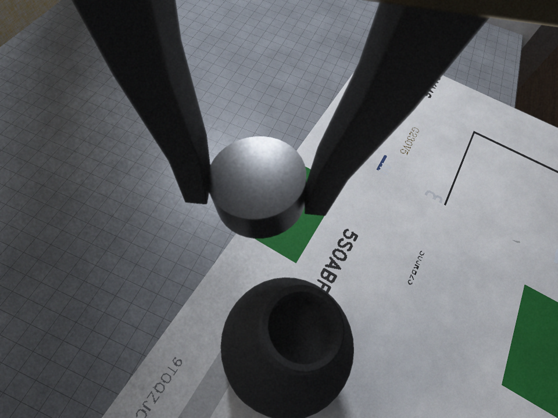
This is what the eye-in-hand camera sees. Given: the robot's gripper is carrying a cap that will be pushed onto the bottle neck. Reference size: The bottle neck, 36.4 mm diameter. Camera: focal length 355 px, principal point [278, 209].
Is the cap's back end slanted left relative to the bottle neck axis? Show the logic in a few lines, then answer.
Lower end at [260, 198]
10 mm back along its center line: [258, 186]
If it were straight, that would be at [262, 186]
The difference has a component of 3.4 px left
At about 2.3 px/mm, that's 3.4 / 2.3 = 1.5 mm
Its back end leans asin(1.5 / 10) = 9° that way, so its lower end points right
So: yes

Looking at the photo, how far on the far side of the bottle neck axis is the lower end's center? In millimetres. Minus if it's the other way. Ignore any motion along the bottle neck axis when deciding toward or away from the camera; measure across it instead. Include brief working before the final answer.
Lower end at [260, 198], bottle neck at [302, 326]
Gap along the axis ≈ 13.9 mm
Pushed straight on, it lands at [259, 212]
Its miss has a component of 94.9 px to the far side
Scale that way ≈ 2.07 px/mm
Offset = 94.9 / 2.07 = 45.8 mm
So: 45.8

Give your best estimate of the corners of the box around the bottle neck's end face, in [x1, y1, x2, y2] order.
[262, 286, 343, 370]

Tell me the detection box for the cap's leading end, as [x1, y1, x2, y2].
[216, 162, 305, 238]

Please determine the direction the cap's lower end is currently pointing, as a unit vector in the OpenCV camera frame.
[0.05, 0.48, 0.87]

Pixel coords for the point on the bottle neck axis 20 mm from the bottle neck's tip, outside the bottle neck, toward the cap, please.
[311, 316]
